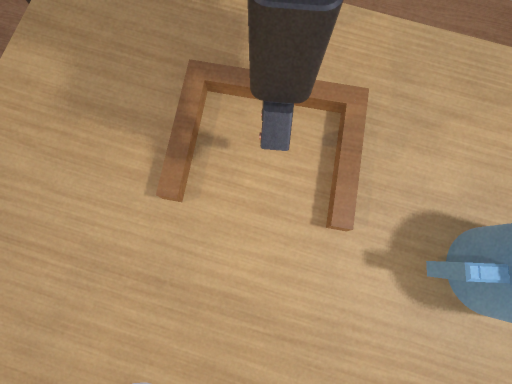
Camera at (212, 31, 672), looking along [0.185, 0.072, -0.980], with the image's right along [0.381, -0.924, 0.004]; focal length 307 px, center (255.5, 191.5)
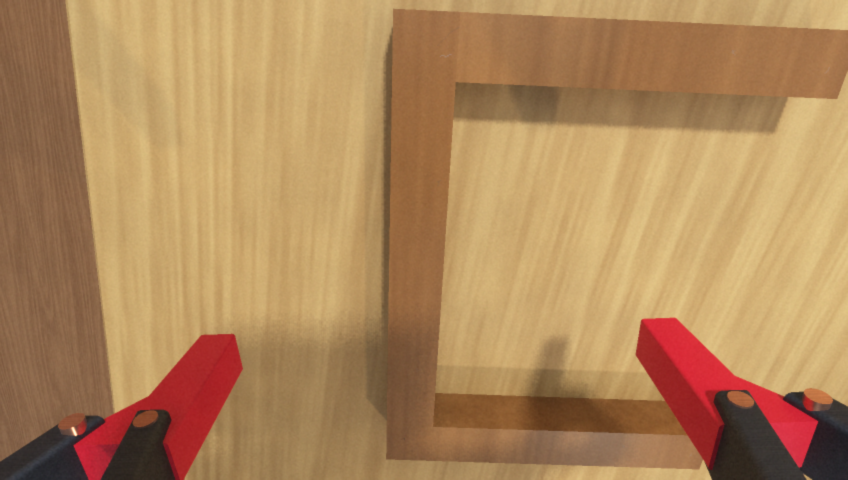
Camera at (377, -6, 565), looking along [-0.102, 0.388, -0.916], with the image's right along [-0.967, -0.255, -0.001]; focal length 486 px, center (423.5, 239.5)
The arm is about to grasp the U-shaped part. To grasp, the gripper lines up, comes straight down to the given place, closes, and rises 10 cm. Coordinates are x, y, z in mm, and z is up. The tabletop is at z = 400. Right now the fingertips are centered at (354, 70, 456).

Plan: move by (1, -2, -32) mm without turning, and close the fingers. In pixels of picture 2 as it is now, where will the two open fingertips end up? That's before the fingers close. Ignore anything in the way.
(269, 287) and (598, 275)

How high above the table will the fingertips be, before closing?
24 mm

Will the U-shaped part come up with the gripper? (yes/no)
no
